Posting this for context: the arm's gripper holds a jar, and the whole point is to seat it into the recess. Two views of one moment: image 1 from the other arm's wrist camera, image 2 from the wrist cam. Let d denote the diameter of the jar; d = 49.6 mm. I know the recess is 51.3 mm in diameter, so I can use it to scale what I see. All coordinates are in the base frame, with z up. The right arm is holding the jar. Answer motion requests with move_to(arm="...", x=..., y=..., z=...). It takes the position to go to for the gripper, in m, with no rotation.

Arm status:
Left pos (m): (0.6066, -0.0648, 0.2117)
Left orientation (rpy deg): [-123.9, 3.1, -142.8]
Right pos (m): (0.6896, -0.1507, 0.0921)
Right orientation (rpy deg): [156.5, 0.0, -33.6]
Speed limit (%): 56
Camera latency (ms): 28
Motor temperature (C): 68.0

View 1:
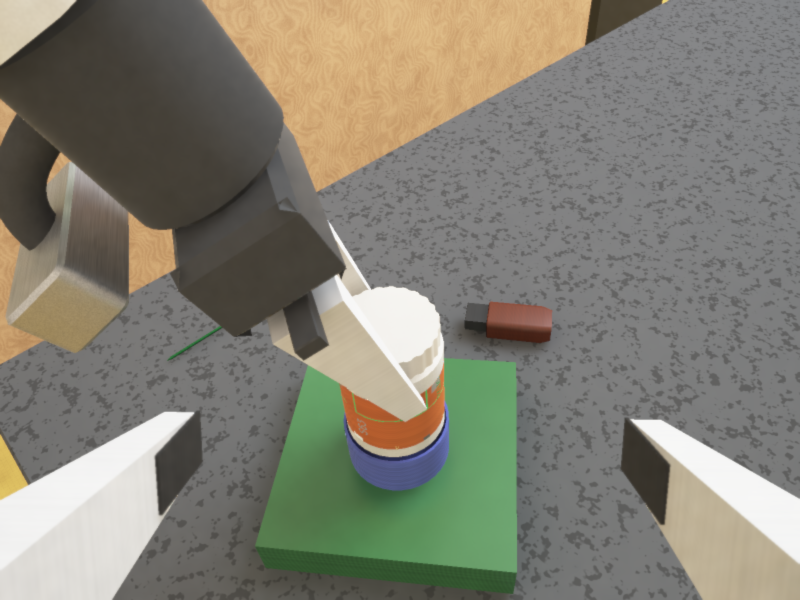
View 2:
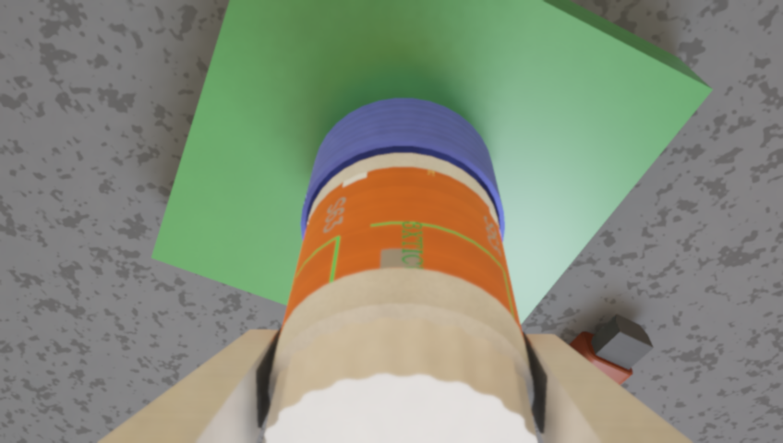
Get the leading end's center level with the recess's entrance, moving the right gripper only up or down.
move_to(arm="right", x=0.6896, y=-0.1507, z=0.0919)
